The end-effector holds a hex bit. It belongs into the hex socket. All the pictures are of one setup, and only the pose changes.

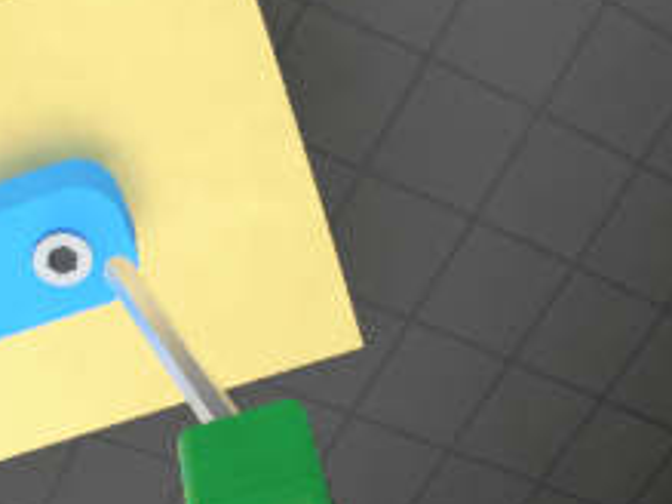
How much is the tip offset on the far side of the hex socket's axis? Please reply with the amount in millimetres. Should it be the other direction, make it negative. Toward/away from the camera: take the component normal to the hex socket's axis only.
-3
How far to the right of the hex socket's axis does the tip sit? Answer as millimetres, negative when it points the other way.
8

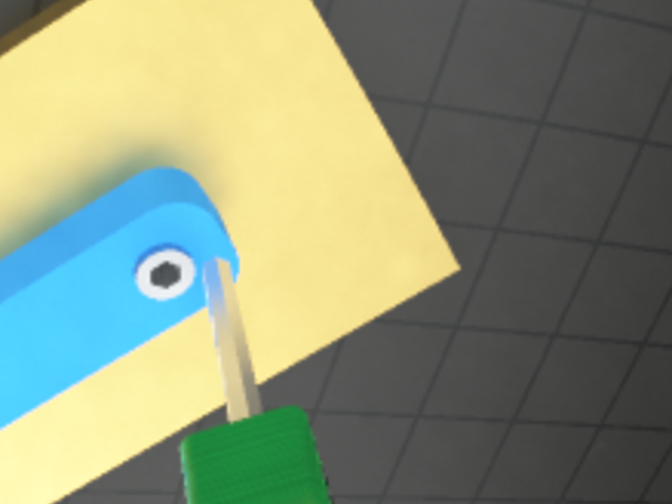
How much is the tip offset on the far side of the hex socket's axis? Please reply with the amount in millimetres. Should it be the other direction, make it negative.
-1
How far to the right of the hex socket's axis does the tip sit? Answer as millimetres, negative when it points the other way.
8

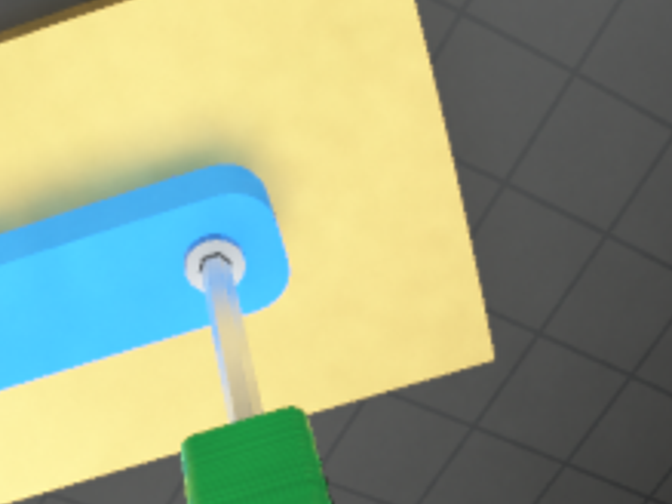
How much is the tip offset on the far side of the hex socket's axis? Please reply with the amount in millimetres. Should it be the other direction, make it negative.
0
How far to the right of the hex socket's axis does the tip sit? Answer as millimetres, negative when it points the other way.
0

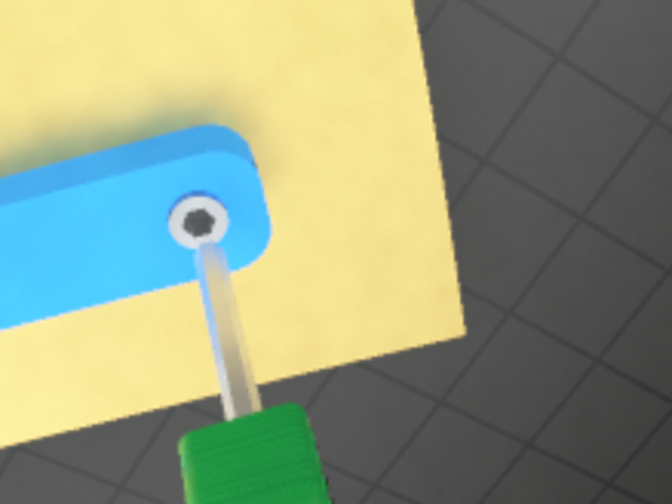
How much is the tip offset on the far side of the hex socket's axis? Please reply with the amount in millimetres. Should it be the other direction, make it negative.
1
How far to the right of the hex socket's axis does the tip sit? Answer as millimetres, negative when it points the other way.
1

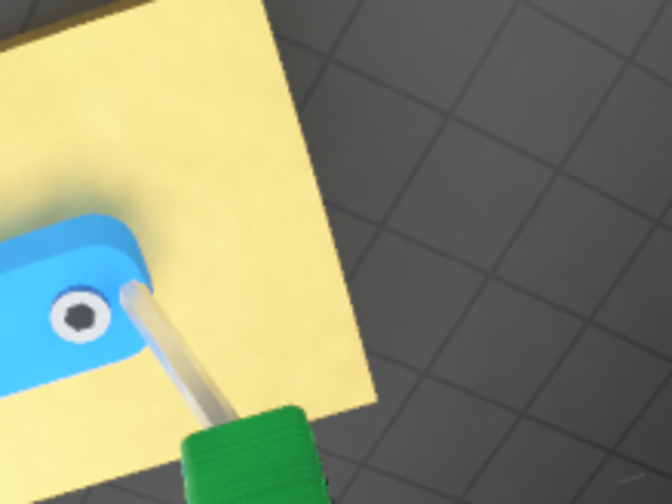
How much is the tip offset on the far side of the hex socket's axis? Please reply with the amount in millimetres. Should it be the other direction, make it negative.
-5
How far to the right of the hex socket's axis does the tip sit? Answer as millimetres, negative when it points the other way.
8

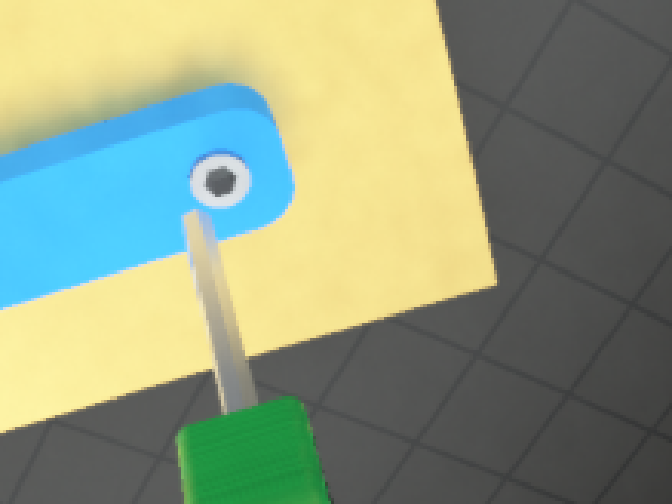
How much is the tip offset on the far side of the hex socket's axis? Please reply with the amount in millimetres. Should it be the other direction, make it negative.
0
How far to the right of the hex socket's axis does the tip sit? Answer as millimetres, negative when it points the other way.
-5

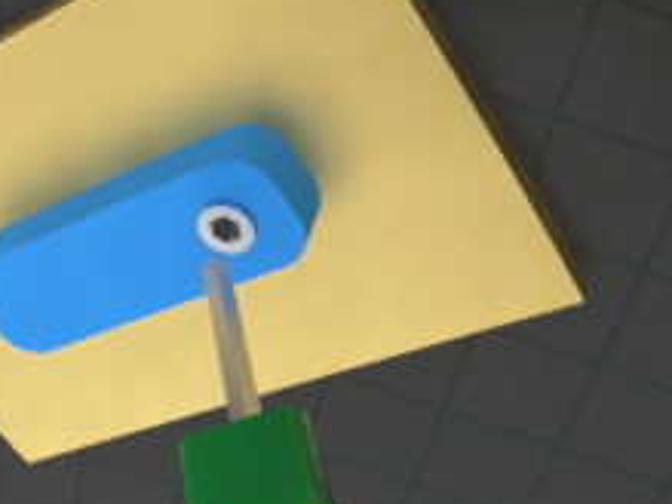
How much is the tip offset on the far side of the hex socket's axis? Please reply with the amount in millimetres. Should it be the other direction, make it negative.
1
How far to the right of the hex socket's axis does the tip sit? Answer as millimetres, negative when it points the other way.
1

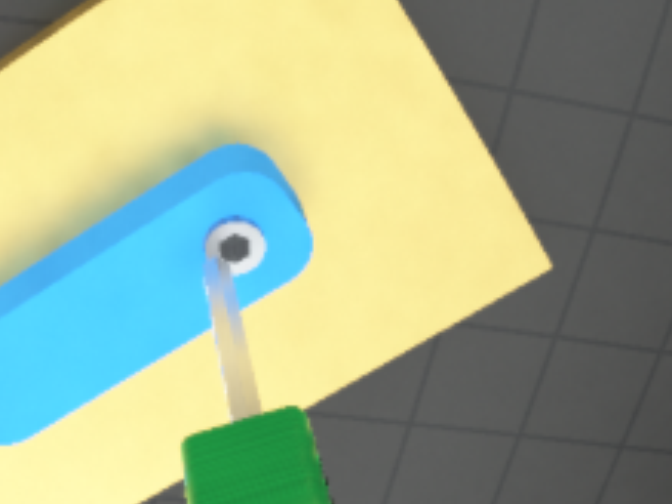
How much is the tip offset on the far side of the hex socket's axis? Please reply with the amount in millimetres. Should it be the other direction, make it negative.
1
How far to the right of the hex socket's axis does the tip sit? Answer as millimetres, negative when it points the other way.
-4
